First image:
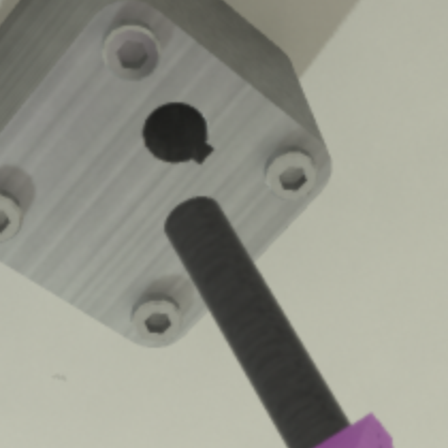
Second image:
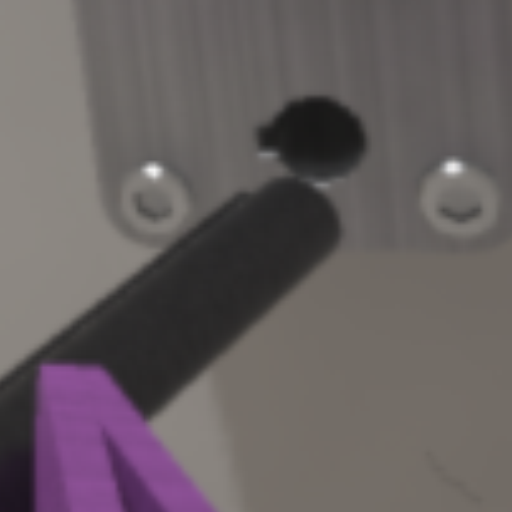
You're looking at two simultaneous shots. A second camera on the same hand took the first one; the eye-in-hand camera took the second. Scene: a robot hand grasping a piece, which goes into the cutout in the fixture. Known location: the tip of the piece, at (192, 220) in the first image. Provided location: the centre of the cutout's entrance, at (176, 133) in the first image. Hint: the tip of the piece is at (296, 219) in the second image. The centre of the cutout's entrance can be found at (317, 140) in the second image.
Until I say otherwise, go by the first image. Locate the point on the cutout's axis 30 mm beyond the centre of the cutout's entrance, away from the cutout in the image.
(212, 266)
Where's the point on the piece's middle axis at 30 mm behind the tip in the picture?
(305, 412)
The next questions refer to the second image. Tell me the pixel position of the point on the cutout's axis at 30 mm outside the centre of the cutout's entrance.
(284, 294)
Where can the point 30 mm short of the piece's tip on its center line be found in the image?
(85, 399)
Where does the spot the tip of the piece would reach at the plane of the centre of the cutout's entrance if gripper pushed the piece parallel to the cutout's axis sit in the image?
(316, 130)
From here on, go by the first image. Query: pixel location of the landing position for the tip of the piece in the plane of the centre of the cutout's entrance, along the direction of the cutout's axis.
(171, 139)
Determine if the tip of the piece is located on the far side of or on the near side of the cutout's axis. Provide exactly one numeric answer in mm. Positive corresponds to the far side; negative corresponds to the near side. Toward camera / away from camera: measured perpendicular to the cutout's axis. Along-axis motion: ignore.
0.6
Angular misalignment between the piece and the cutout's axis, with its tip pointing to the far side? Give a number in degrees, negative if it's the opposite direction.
-17
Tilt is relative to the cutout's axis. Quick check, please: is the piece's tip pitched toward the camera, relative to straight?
Yes
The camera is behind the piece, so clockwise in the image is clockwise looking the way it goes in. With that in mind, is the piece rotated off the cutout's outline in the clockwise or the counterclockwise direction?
It's rotated off in the clockwise direction.
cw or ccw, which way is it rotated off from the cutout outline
cw
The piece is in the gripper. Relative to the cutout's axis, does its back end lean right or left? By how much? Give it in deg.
Right, 12°
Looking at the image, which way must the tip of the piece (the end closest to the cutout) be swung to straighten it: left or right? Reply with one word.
right
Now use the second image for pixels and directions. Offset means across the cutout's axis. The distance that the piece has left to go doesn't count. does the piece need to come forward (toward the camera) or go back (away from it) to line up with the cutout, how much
back, 0.9 mm
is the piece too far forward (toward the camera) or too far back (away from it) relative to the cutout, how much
too far forward, 0.9 mm
